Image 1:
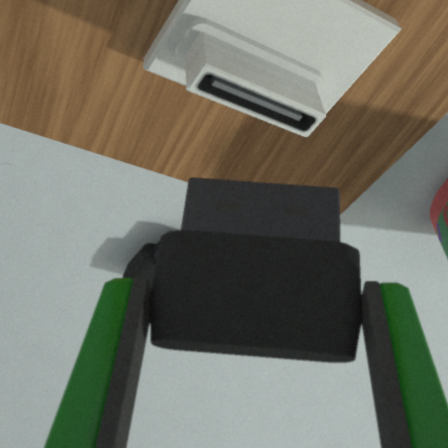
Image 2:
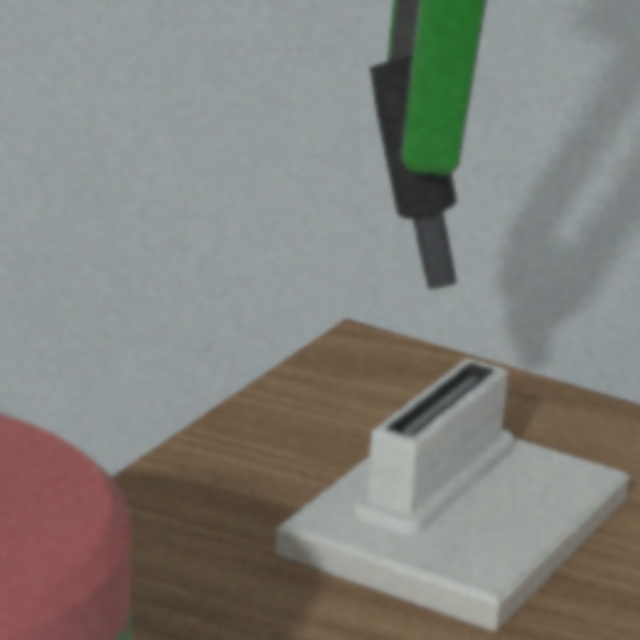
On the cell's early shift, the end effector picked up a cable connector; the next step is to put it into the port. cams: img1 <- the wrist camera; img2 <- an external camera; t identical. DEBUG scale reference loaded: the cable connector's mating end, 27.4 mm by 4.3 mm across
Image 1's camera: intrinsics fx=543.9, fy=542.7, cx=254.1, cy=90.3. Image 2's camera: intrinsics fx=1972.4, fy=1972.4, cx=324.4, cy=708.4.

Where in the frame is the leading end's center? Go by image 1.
[263, 186]

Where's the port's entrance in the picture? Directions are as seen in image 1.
[259, 104]

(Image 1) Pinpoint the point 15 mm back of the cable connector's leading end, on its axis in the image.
[258, 269]

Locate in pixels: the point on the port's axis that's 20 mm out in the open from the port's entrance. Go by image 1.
[272, 175]

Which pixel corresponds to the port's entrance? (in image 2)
[442, 398]

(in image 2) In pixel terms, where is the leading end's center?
[437, 266]

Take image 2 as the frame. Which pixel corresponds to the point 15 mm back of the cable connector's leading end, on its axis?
[417, 163]

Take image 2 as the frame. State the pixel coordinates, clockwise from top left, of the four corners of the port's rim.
[384, 429], [470, 362], [496, 370], [412, 438]

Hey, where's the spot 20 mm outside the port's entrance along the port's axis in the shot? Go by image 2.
[453, 274]

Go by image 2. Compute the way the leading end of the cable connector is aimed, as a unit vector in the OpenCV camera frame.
[0.22, 0.88, 0.42]

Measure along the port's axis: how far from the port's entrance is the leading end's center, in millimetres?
20.5 mm

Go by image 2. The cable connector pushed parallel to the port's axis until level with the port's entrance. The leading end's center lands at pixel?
[426, 393]

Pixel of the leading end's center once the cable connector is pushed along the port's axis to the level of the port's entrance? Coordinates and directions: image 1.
[251, 112]

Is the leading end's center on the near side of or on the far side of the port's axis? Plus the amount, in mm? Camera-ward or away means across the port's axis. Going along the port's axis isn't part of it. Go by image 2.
1.4 mm to the far side

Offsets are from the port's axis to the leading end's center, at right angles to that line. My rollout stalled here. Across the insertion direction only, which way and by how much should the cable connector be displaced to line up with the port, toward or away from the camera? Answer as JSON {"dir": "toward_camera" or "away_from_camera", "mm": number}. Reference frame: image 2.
{"dir": "toward_camera", "mm": 1.4}

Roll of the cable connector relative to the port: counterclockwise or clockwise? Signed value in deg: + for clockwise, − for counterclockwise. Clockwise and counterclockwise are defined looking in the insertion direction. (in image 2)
-32

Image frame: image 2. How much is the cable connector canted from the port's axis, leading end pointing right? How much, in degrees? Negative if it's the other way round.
+16

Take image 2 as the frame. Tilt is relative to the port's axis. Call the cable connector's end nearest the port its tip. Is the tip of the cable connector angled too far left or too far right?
Too far right

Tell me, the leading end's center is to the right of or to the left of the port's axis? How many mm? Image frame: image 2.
2.5 mm left

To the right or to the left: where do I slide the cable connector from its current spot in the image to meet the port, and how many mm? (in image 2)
To the right, 2.5 mm

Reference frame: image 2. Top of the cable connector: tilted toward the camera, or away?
Away

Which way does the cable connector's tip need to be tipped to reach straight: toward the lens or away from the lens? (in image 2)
Away from the lens, by 9°.
